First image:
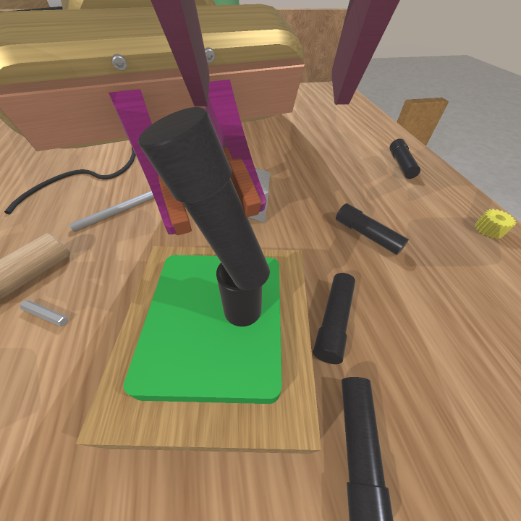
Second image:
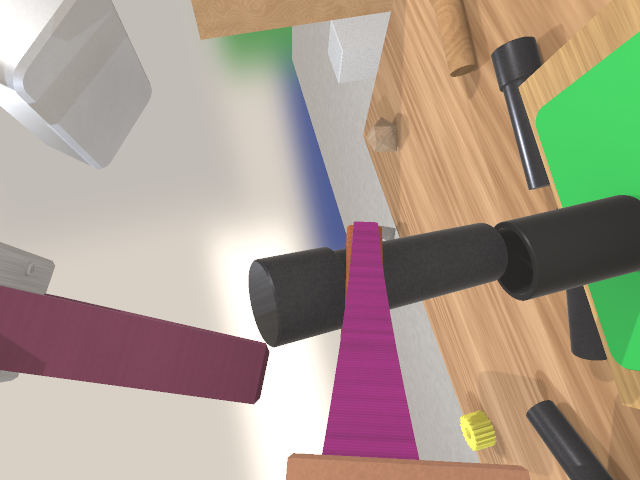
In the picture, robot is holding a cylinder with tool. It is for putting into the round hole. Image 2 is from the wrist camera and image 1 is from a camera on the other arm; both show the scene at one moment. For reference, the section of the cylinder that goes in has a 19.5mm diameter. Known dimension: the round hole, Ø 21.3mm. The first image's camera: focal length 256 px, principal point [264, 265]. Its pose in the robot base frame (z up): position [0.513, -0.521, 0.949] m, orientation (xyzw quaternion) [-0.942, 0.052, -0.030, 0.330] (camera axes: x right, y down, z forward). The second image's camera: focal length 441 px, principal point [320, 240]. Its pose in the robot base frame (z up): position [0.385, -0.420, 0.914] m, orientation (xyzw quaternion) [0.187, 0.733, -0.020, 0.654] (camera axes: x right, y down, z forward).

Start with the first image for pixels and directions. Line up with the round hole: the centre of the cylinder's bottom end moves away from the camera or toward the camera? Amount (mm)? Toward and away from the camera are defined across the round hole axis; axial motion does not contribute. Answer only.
away, 5.5 mm
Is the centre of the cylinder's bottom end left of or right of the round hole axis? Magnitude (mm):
right, 6.3 mm
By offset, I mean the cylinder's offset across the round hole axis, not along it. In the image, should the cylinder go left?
Yes
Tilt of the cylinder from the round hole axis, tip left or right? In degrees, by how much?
right, 17°
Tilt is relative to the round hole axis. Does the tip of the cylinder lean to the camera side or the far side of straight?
It leans to the camera side, by 2°.
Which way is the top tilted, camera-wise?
Away from the camera.
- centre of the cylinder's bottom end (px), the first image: [251, 274]
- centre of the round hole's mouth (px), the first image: [239, 271]
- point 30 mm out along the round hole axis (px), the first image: [235, 230]
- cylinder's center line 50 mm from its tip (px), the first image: [209, 195]
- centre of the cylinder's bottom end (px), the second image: [483, 252]
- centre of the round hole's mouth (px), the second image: [510, 261]
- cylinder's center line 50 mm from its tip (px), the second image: [350, 283]
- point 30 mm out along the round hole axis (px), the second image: [419, 283]
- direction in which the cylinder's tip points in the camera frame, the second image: [0.89, -0.16, 0.43]
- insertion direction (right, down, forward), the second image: [0.97, -0.22, 0.14]
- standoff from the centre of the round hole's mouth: 4.1 mm
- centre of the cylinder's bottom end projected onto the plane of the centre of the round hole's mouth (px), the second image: [494, 249]
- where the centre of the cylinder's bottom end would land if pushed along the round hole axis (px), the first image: [251, 279]
